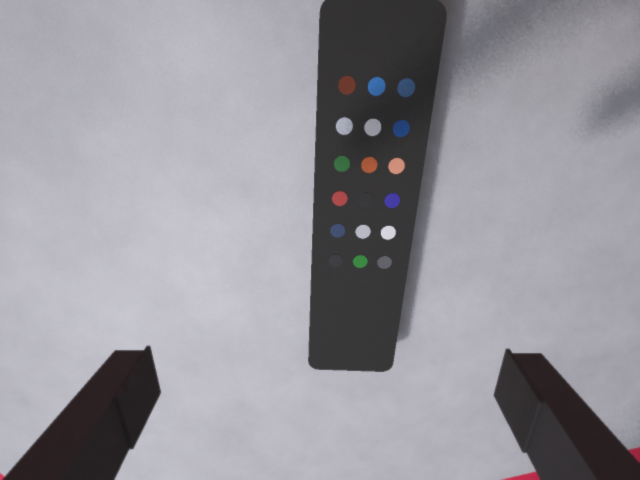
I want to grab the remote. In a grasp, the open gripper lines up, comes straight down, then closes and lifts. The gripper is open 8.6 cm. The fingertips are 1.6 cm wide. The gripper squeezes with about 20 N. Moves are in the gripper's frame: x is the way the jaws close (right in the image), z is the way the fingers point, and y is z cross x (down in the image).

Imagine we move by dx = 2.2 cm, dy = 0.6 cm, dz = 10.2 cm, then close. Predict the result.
It's held firmly, and lifts cleanly.

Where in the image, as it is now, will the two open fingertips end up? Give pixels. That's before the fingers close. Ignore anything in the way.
[282, 230] and [455, 231]

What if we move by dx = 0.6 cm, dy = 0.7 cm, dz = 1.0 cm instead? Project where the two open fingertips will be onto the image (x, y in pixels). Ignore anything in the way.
[195, 362] and [499, 364]

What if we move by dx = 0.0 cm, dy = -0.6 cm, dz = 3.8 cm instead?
[198, 273] and [454, 275]
